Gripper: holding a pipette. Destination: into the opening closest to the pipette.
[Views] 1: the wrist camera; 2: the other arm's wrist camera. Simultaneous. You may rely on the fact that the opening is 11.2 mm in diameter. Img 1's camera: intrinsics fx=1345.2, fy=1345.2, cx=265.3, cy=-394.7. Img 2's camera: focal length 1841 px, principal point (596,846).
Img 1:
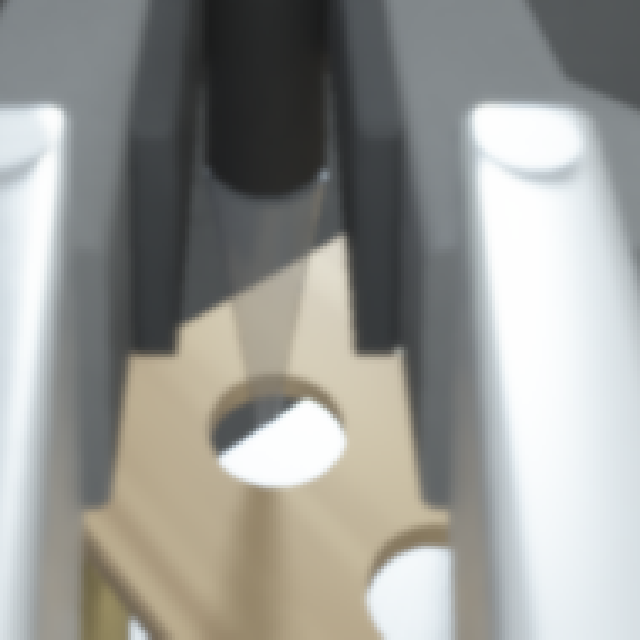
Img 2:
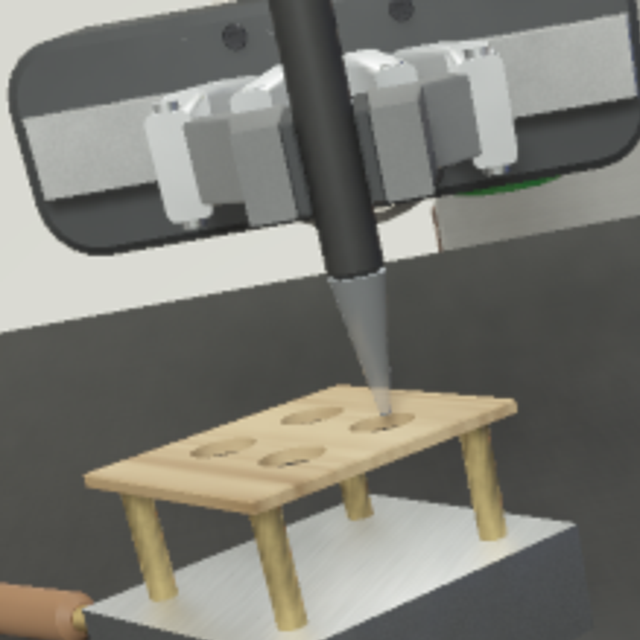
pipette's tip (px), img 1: (265,420)
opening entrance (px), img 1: (275,426)
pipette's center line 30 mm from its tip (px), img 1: (265,84)
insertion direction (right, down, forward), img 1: [0.00, 0.98, 0.21]
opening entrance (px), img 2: (382,422)
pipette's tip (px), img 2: (385,413)
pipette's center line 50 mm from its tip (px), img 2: (319,94)
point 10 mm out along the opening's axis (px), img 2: (369,362)
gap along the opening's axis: 0.1 cm
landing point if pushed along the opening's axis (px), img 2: (387,421)
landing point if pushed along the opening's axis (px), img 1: (265,432)
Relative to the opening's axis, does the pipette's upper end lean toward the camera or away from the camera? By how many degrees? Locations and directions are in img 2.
0 degrees
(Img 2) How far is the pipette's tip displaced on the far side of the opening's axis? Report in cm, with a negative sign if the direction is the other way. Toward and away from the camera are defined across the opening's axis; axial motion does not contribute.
0.1
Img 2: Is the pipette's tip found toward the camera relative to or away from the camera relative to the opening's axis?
away
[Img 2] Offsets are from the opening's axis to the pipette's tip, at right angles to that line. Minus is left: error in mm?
1 mm
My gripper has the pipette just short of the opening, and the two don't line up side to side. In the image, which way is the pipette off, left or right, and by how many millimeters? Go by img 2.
Right, 1 mm
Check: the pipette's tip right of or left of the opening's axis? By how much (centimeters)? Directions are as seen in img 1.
left, 0.1 cm
